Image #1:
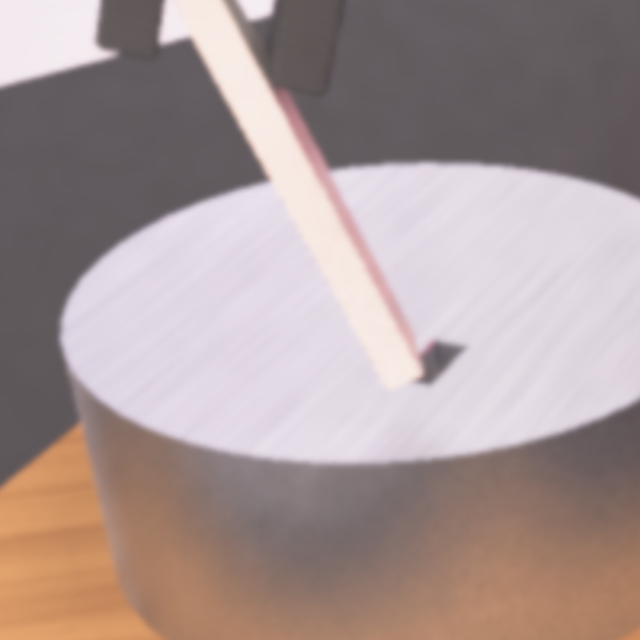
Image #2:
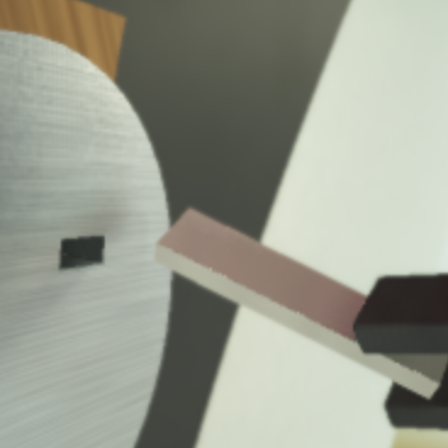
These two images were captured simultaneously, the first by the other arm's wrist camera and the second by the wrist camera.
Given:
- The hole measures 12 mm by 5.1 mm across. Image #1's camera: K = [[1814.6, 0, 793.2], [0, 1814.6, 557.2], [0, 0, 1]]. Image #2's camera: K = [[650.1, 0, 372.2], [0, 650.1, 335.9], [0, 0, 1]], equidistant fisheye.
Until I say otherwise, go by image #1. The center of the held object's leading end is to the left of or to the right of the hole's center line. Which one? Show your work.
Tip at (401, 360), hole at (433, 361)
Gap along the axis ≈ 8.6 mm
Pushed straight in, it lands at (407, 418)
Its miss has a component of 31.2 px to the left
Scale that way ≈ 7.5 px/mm
Offset = 31.2 / 7.5 = 4.2 mm
Final answer: Left

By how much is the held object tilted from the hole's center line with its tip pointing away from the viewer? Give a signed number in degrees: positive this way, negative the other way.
1

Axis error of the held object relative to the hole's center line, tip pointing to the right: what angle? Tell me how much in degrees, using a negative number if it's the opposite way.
19

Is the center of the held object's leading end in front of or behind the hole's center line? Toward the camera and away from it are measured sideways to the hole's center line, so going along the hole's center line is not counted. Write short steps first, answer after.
Image #1: tip at (401, 360), hole at (433, 361)
Image #2: tip at (172, 234), hole at (83, 252)
Let g be the gap along the axis, d the offset away from image #1's camera, and s the offset to the right in image #1
s ≈ -4.2 mm
In image #1 it looks 0.4 mm out along the axis: 0.88 g + 0.48 d = 0.4
In image #2 it looks 15.5 mm out along the axis: 0.77 g - 0.48 d - 0.42 s = 15.5
Solving: g = 8.6 mm, d = -14.9 mm
Final answer: In front

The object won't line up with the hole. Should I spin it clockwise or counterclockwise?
Spin it 31° clockwise.

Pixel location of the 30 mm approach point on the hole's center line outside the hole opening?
(412, 158)

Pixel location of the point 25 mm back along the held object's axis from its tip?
(312, 196)

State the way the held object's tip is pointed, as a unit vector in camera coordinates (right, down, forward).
[0.30, 0.73, 0.61]

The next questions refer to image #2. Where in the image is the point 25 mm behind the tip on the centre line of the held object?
(290, 292)

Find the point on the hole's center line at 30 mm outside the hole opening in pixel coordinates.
(231, 283)

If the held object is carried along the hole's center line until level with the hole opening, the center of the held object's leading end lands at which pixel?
(136, 227)

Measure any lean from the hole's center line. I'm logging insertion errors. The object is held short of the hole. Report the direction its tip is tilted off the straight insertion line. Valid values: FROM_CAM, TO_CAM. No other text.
TO_CAM

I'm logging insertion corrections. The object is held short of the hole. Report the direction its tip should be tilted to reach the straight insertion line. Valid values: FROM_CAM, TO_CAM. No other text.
FROM_CAM
